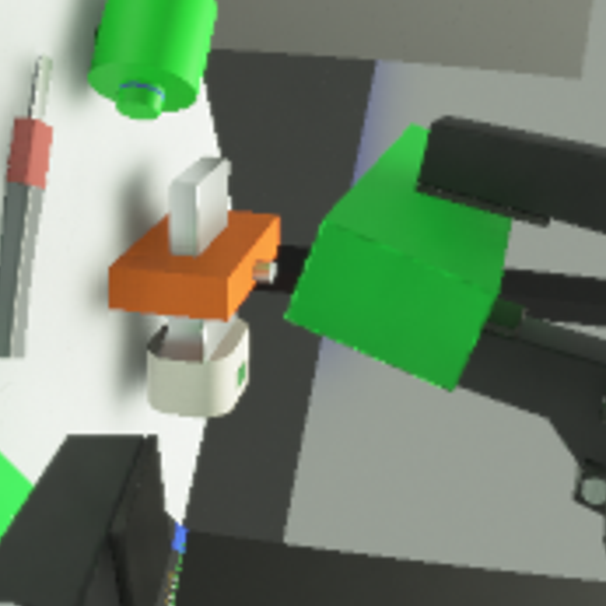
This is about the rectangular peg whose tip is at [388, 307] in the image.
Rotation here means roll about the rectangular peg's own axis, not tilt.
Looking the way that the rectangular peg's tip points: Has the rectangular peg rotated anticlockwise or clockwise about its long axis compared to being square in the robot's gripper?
anticlockwise
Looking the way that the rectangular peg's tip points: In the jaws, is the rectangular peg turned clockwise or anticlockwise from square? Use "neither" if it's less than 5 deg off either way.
anticlockwise
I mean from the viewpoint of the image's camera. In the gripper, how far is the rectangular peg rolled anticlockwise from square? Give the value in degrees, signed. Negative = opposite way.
-9
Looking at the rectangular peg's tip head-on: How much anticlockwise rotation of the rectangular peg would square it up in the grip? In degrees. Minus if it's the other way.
9
